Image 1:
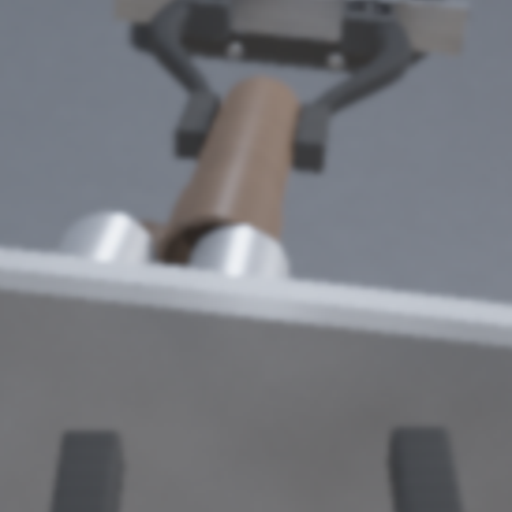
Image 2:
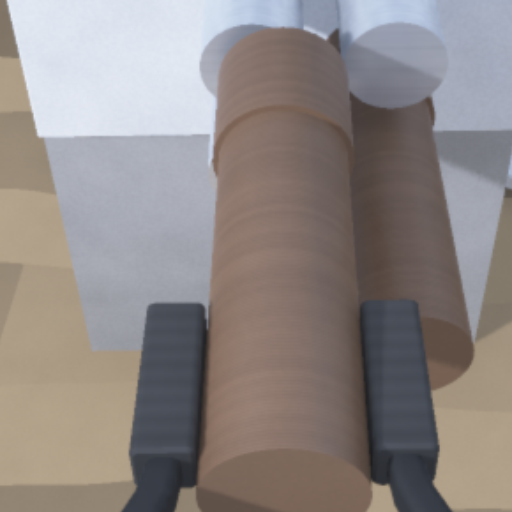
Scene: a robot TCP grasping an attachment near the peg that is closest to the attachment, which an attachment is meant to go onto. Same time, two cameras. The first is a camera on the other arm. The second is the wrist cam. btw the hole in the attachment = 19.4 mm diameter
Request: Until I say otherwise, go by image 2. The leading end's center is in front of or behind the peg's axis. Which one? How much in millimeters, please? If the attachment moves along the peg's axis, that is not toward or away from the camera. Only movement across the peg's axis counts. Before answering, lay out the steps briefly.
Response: Image 2: leading end at (283,81), peg at (252,68)
Image 1: leading end at (212,268), peg at (239,271)
Let g be the gap along the axis, d the offset away from image 2's camera, and s the offset to the right in image 2
s ≈ 5.3 mm
In image 2 it looks 2.0 mm out along the axis: 0.59 g + 0.8 d - 0.02 s = 2.0
In image 1 it looks -0.6 mm out along the axis: 0.5 g - 0.86 d - 0.13 s = -0.6
Solving: g = 2.1 mm, d = 1.1 mm
So: behind, 1.1 mm
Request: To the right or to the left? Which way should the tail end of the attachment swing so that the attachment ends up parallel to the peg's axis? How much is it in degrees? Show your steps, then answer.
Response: Leading end at (283,81)
50 mm back along its center line: (283,297)
If it were straight, that would be at (289,300)
The difference has a component of 5.5 px to the left
At about 7.23 px/mm, that's 5.5 / 7.23 = 0.8 mm
Its tail end leans asin(0.8 / 50) = 1° that way, so its leading end points to the right
So: right, 1 degree
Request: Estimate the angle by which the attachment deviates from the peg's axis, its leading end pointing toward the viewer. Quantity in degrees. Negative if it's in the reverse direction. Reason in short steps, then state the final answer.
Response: Leading end at (283,81)
50 mm back along its center line: (283,297)
If it were straight, that would be at (289,300)
The difference has a component of 3.0 px toward the viewer
At about 4.72 px/mm, that's 3.0 / 4.72 = 0.6 mm
Its tail end leans asin(0.6 / 50) = 1° that way, so its leading end points away from the viewer
So: -1
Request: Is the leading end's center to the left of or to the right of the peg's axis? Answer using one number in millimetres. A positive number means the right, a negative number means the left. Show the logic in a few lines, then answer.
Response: Leading end at (283,81), peg at (252,68)
Gap along the axis ≈ 2.1 mm
Pushed straight on, it lands at (283,73)
Its miss has a component of 30.3 px to the right
Scale that way ≈ 5.73 px/mm
Offset = 30.3 / 5.73 = 5.3 mm
So: 5.3
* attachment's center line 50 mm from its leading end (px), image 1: (245,161)
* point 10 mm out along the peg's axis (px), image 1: (245,246)
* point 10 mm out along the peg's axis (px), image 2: (252,104)
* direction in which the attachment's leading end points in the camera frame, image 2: [-0.01, -0.69, 0.72]
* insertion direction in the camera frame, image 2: [-0.03, -0.70, 0.71]
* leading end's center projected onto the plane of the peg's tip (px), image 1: (211,273)
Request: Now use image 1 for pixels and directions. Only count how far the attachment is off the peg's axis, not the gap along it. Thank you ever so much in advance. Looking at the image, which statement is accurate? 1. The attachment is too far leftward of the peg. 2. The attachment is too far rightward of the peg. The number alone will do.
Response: 1
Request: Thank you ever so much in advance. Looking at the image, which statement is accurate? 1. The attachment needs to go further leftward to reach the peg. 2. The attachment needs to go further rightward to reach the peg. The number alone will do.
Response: 2
